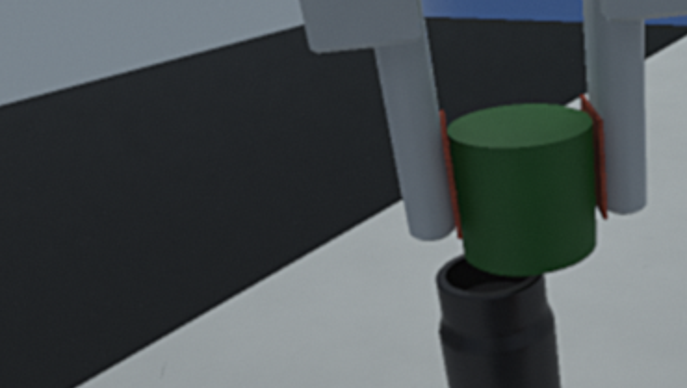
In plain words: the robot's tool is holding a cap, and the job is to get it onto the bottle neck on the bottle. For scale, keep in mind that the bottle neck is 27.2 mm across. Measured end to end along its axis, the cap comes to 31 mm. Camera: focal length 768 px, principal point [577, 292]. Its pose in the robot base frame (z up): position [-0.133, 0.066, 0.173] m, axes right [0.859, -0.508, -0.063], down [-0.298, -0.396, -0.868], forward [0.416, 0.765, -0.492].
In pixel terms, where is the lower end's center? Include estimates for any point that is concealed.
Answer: [530, 245]
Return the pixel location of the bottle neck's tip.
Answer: [489, 270]
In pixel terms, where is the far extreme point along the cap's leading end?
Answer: [525, 218]
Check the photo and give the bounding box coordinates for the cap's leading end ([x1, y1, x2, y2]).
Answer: [463, 218, 596, 276]
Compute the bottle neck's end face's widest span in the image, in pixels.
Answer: 105
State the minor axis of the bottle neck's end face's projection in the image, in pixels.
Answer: 48
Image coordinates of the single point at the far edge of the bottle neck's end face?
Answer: [488, 247]
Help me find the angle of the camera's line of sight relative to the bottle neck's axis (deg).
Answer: 62.8
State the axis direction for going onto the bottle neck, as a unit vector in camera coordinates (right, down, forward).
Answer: [0.06, 0.87, 0.49]
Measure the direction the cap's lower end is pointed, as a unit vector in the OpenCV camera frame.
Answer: [0.05, 0.87, 0.49]
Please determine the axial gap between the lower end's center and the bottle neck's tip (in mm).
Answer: 5
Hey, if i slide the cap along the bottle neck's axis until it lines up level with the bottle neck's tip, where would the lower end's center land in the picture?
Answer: [532, 263]
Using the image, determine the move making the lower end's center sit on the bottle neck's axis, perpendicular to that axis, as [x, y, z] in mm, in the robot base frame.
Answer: [-10.4, 3.0, 0.0]
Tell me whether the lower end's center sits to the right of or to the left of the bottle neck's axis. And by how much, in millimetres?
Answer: 11 mm right
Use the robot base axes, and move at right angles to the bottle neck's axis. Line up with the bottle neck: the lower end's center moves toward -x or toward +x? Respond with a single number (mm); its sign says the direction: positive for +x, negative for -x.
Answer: -10
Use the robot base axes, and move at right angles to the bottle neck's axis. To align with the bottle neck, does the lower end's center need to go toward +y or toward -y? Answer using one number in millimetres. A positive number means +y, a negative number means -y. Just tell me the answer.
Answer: 3
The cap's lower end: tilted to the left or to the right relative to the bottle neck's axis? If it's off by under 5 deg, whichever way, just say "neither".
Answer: neither
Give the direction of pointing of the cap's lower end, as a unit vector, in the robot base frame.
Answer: [-0.02, 0.00, -1.00]
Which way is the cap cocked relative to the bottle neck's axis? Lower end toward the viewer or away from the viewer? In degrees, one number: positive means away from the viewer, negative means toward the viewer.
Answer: -0.3
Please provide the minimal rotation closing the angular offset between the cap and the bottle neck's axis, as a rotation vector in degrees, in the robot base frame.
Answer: [0, -1, 0]
